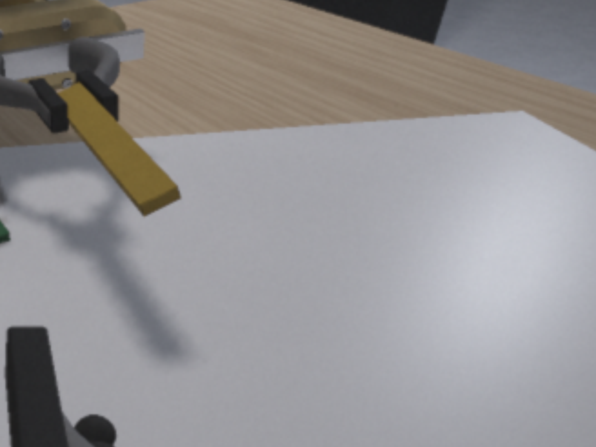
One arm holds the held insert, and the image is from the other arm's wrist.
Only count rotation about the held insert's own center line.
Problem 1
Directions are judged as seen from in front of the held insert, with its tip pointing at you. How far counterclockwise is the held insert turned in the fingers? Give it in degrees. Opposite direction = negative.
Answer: 19

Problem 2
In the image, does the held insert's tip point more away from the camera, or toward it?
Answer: Toward

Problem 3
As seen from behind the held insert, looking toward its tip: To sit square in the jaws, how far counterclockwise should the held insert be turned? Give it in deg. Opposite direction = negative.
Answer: 19
